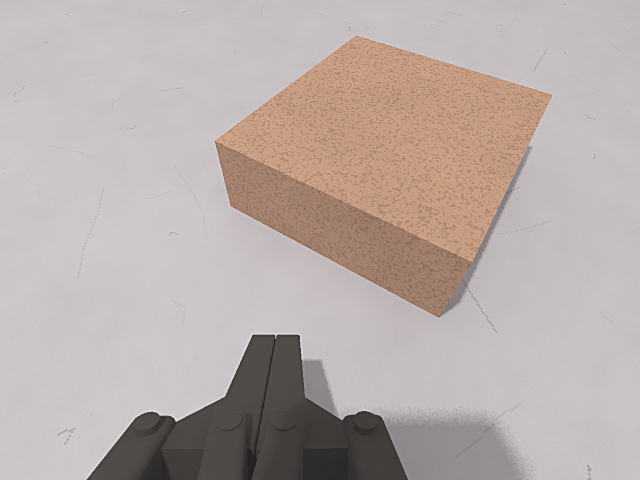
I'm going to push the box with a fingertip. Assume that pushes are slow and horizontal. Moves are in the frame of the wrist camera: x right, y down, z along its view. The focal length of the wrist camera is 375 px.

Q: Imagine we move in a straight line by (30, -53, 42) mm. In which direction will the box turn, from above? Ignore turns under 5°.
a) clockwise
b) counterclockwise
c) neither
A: c

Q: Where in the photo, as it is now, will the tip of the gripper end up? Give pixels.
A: (364, 186)
